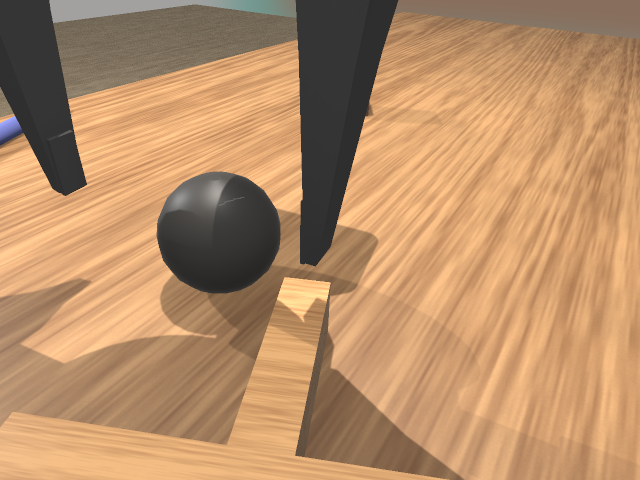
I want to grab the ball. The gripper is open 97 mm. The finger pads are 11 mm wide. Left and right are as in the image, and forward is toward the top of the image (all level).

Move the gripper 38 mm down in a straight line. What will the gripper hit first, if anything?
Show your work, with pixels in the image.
Path of the gripper's tip: [181, 220] to [193, 302]
Height above the table: 39 mm to 2 mm
After 17 mm, a finger hits the T-shaped wooden part at [315, 288].
Answer: The T-shaped wooden part
